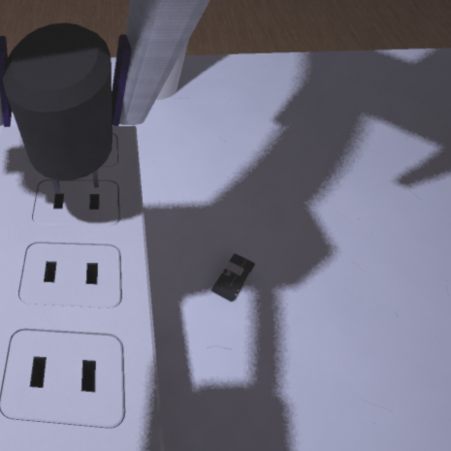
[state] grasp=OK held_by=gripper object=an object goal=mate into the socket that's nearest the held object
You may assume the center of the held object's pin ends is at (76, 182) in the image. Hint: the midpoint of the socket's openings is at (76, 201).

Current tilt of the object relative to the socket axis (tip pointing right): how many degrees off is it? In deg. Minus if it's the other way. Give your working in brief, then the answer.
Tip at (76, 182)
30 mm back along its center line: (64, 117)
If it were straight, that would be at (76, 92)
The difference has a component of 11.6 px left
At about 3.83 px/mm, that's 11.6 / 3.83 = 3.0 mm
Its rear end leans asin(3.0 / 30) = 6° that way, so its tip points right
Final answer: 6
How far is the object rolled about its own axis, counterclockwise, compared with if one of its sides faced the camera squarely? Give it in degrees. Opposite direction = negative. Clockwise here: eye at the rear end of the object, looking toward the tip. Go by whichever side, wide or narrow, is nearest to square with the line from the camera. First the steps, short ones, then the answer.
Across its tip, its midline runs from (55, 185) to (97, 179)
Square to the camera, that would run from (55, 187) to (97, 178)
So it's rolled about 5° clockwise
Final answer: -5
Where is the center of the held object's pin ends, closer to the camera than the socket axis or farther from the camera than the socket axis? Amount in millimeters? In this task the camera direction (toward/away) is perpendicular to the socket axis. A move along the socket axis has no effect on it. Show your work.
Tip at (76, 182), socket at (76, 201)
Gap along the axis ≈ 10.6 mm
Pushed straight in, it lands at (76, 206)
Its miss has a component of 5.3 px closer to the camera
Scale that way ≈ 1.9 px/mm
Offset = 5.3 / 1.9 = 2.8 mm
Final answer: 2.8 mm closer
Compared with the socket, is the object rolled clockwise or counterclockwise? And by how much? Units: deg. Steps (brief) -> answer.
Across its tip, its midline runs from (55, 185) to (97, 179)
Matched to the socket, that would run from (55, 183) to (98, 181)
So it's rolled about 6° counterclockwise
Final answer: 6° counterclockwise
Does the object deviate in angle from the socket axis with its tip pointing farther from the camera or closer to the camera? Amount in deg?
18° farther
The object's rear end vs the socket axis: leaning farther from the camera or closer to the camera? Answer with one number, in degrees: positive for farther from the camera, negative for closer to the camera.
-18
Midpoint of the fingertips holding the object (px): (60, 119)
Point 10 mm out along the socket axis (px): (76, 178)
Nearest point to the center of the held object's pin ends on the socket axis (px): (76, 177)
